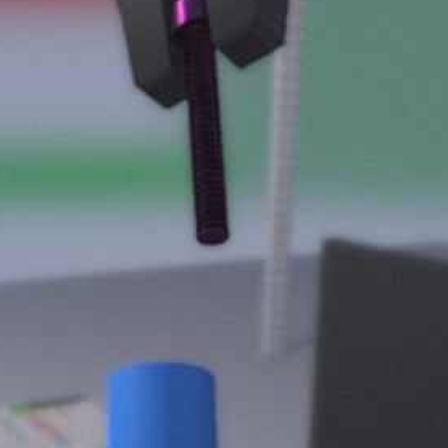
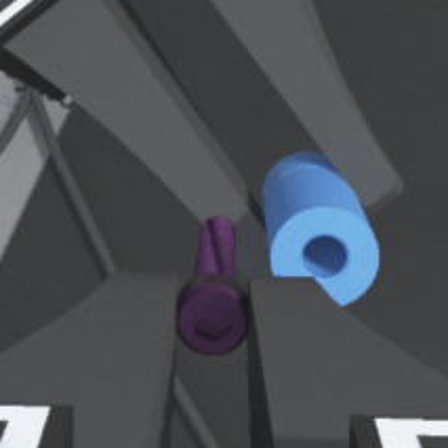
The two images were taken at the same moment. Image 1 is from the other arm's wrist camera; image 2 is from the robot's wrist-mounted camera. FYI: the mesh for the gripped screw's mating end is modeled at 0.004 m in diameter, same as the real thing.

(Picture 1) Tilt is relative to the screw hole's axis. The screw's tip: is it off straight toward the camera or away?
Away, by 3°.
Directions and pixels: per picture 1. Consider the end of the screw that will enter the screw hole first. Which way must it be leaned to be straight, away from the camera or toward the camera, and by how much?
Toward the camera, 3°
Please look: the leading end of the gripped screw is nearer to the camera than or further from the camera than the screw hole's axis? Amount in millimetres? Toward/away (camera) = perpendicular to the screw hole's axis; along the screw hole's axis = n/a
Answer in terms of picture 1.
12.9 mm nearer
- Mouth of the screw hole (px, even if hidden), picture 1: (161, 381)
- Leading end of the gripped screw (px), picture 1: (212, 239)
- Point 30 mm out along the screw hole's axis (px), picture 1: (158, 167)
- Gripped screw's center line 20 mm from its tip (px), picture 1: (202, 83)
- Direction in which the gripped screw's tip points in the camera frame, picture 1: [0.04, 0.96, -0.29]
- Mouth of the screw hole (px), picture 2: (324, 258)
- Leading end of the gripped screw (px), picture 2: (217, 232)
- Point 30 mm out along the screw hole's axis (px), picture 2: (353, 362)
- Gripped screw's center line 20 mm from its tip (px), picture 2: (214, 285)
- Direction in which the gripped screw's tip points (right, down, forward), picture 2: [0.08, -0.14, 0.99]
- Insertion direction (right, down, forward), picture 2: [0.06, -0.20, 0.98]
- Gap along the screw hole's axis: 11.6 mm
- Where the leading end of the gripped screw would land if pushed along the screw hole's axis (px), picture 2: (217, 203)
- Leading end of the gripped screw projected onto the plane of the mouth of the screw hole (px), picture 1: (217, 336)
